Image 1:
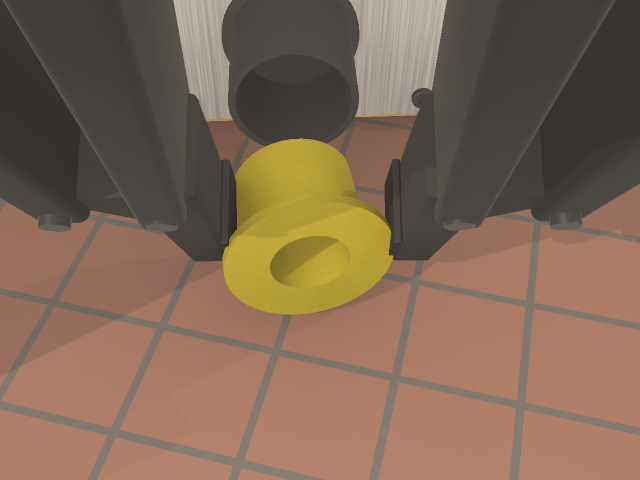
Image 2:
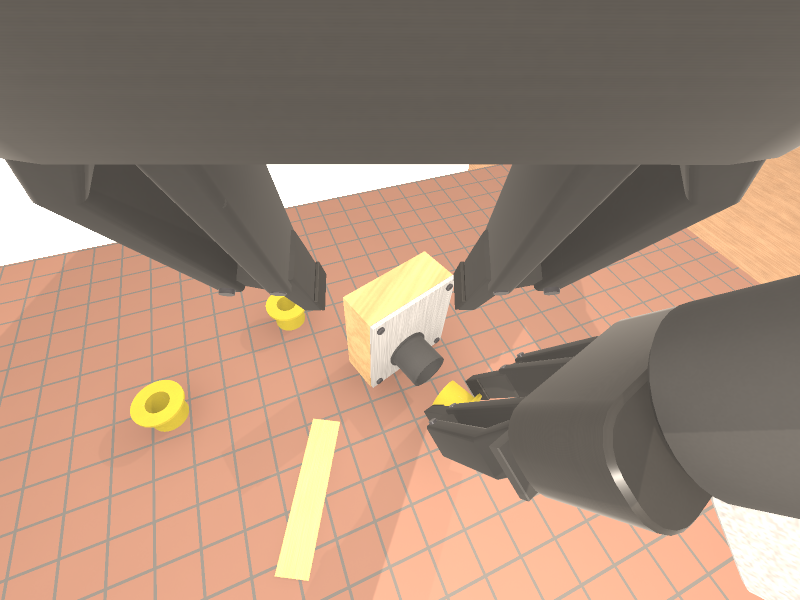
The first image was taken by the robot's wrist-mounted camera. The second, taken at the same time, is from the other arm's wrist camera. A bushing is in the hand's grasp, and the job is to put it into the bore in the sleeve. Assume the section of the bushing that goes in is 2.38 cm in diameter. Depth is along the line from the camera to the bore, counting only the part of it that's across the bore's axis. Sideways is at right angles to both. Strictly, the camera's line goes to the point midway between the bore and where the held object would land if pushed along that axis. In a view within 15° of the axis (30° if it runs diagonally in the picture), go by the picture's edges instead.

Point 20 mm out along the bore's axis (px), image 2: x=449, y=393
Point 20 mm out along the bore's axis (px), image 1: x=297, y=170
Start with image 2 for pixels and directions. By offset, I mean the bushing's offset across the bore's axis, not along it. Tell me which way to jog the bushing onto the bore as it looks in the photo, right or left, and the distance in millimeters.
Right, 3.9 millimeters
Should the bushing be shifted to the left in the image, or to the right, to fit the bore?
It should be shifted to the right.
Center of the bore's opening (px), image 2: x=429, y=371
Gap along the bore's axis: 15.9 mm
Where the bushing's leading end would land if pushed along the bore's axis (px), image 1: x=290, y=130
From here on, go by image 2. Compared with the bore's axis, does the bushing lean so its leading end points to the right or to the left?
Left
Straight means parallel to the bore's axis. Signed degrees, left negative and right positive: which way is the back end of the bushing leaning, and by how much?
+7°
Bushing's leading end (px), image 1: x=292, y=183
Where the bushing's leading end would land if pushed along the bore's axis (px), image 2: x=427, y=377
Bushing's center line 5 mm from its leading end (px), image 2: x=448, y=398
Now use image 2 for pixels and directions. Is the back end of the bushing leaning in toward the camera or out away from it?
away
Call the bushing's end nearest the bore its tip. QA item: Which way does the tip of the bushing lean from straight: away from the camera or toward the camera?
The tip leans 3° toward the camera.
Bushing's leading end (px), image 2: x=442, y=394
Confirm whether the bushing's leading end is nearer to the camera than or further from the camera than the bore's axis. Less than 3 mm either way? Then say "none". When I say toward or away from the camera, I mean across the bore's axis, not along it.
Further
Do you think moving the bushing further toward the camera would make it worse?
No
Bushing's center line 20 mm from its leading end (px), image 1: x=309, y=258
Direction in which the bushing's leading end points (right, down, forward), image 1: [-0.18, -0.75, 0.64]
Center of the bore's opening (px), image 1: x=293, y=102
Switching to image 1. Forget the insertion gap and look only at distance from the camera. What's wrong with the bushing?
Too far from the camera.
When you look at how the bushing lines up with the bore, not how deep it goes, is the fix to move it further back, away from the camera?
No
